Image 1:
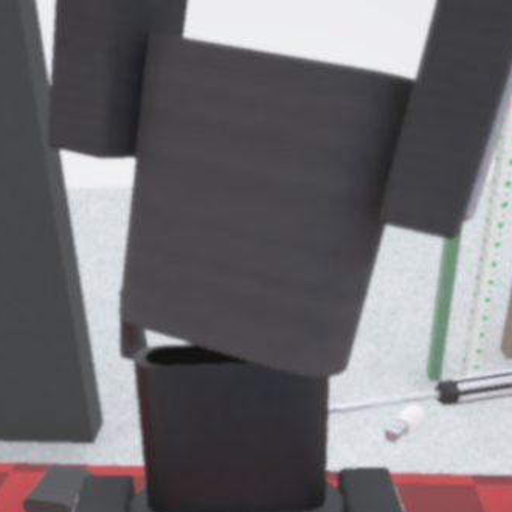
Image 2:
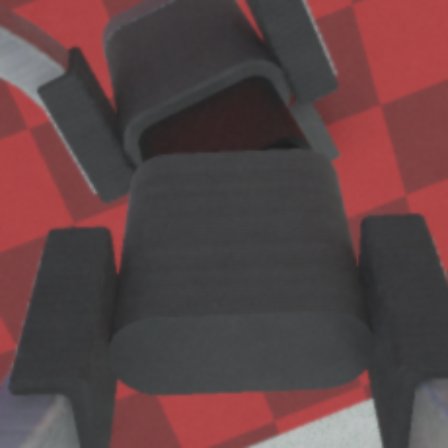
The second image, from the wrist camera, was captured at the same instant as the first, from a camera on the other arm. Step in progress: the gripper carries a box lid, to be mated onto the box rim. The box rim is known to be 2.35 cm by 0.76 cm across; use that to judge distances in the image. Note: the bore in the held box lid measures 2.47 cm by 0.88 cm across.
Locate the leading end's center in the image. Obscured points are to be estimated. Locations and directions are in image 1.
[230, 337]
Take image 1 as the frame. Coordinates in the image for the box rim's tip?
[231, 353]
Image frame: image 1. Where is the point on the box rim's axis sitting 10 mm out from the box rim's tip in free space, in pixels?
[229, 270]
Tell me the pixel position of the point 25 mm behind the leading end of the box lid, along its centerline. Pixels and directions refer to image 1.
[274, 102]
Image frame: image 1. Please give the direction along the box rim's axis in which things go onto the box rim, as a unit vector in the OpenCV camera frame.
[0.03, 0.91, 0.41]
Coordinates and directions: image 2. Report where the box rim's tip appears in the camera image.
[235, 187]
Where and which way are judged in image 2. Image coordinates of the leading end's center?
[234, 186]
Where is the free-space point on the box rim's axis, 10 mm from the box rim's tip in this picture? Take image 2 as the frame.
[252, 228]
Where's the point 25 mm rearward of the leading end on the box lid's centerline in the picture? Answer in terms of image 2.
[240, 326]
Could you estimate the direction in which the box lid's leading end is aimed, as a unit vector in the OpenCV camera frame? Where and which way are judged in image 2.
[-0.02, -0.53, 0.85]
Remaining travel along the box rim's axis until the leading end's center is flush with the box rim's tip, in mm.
2.7 mm
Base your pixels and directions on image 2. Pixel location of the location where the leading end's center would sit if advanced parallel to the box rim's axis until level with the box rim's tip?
[230, 176]
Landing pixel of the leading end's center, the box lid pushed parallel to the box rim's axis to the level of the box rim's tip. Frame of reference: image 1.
[231, 359]
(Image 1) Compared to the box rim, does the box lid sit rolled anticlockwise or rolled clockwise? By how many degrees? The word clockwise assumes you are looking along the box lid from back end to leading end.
Clockwise, 21.0°
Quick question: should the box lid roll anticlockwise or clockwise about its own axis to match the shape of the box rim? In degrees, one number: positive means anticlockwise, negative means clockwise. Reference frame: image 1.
+21.0
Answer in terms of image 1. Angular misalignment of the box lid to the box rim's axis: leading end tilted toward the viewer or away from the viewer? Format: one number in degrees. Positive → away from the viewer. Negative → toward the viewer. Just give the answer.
0.0
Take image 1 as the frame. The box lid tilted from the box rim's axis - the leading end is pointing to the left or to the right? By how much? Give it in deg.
Left, 11.7°
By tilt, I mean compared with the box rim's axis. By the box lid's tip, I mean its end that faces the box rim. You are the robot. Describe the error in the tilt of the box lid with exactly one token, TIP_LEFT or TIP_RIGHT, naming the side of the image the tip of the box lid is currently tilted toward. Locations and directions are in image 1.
TIP_LEFT
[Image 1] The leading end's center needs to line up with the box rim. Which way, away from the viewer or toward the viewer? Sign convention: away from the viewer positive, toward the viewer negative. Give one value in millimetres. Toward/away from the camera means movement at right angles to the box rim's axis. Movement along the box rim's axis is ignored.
+2.0
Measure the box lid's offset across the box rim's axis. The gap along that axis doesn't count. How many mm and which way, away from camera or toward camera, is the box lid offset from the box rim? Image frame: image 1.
2.0 mm toward the camera.
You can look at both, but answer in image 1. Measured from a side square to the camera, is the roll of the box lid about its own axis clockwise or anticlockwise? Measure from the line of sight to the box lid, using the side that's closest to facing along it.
Clockwise
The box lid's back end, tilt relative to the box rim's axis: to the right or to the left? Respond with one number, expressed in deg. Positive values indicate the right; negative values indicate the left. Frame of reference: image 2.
-11.7
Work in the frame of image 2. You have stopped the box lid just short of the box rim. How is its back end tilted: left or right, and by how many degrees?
Left, 11.7°
